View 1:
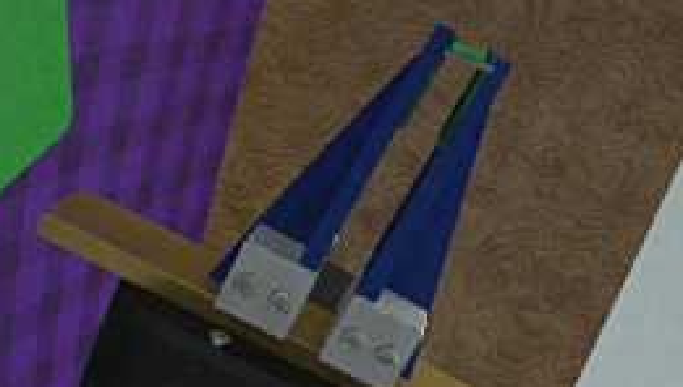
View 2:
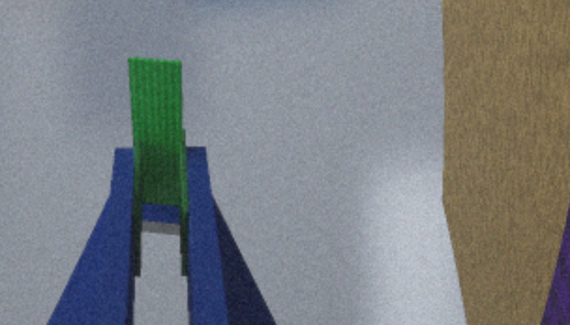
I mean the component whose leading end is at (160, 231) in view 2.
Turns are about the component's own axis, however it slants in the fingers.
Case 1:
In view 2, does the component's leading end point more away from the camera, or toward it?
Away
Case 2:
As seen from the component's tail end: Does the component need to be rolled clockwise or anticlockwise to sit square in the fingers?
Anticlockwise
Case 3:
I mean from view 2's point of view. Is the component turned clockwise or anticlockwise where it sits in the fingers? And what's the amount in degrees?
10.0 degrees clockwise
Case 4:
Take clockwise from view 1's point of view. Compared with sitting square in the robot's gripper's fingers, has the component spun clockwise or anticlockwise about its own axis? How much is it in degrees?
10.0 degrees anticlockwise
